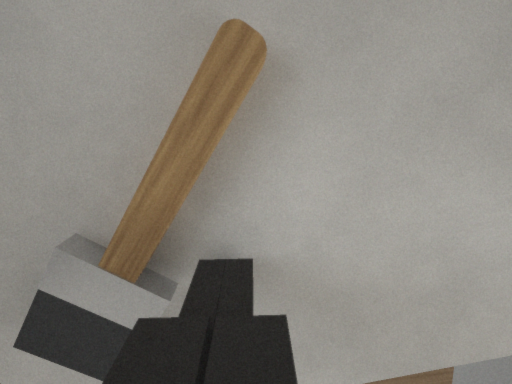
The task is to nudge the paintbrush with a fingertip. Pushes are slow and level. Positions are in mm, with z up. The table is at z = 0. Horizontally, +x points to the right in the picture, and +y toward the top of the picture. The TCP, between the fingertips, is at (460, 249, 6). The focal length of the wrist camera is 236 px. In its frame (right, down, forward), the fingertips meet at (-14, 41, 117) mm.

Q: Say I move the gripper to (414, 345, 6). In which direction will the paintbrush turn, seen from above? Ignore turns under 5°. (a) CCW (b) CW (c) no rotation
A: a

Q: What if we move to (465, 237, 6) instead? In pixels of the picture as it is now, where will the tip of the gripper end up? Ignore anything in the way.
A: (239, 294)
